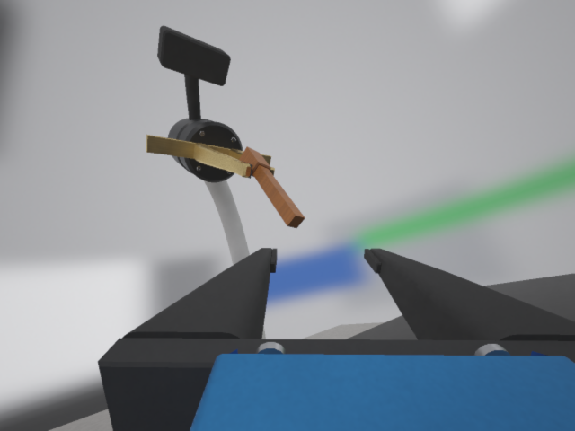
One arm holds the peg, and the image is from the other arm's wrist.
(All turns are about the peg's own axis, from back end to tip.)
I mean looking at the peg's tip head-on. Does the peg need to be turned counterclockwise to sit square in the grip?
Yes

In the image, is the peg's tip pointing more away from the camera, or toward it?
Toward
